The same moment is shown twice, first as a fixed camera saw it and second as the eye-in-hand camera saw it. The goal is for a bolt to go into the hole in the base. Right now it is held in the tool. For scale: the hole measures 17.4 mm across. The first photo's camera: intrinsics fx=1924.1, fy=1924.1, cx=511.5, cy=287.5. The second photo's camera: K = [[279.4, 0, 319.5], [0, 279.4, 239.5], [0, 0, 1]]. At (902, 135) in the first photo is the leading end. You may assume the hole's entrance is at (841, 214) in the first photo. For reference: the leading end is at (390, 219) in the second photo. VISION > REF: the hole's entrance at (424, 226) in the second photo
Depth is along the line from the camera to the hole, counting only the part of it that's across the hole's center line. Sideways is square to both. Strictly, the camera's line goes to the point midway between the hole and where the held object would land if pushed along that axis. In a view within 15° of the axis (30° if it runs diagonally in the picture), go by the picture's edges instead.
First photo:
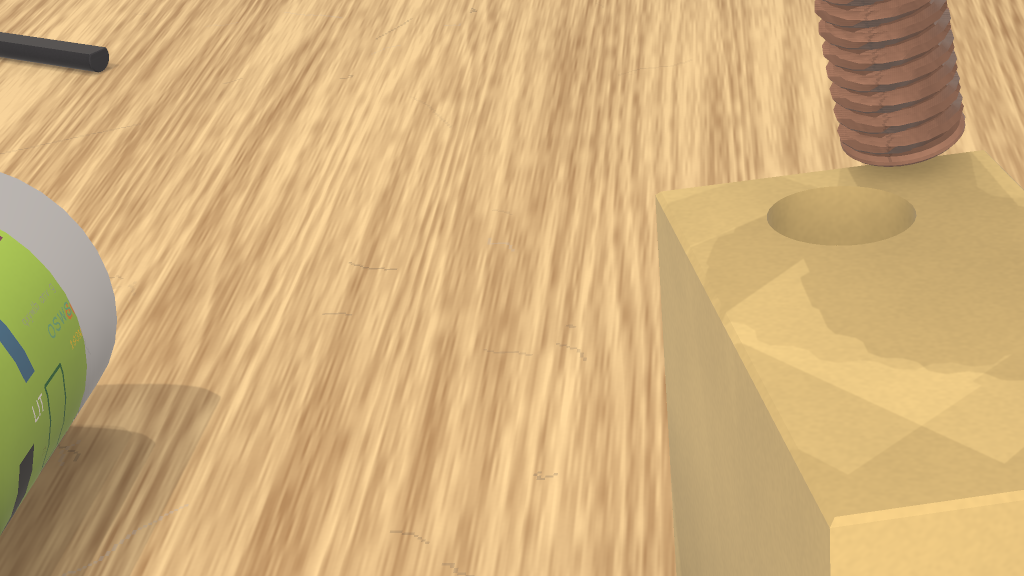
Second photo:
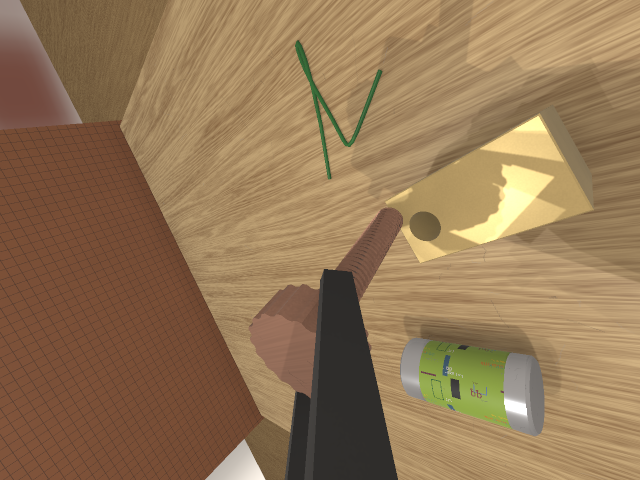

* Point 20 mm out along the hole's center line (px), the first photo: (839, 53)
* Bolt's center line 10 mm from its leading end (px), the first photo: (891, 65)
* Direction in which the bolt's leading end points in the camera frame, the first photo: [0.25, 0.81, 0.53]
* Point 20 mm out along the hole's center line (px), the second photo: (409, 240)
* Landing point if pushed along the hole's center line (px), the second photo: (392, 217)
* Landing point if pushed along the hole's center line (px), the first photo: (902, 156)

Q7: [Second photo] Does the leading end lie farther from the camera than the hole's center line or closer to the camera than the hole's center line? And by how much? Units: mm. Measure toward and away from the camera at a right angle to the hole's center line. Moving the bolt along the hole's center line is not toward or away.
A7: 11.9 mm farther

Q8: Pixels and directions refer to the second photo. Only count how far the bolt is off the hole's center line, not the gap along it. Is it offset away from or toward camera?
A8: Away

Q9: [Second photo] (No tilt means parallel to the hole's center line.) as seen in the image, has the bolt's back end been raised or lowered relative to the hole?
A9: it's been lowered.

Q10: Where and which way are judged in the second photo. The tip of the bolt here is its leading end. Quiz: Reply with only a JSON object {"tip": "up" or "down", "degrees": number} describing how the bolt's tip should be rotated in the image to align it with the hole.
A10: {"tip": "down", "degrees": 12}

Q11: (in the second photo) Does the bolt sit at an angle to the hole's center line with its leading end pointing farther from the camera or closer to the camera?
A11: Farther

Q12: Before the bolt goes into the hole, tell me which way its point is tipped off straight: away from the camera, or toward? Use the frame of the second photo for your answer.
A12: Away

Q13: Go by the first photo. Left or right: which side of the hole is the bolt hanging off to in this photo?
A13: right
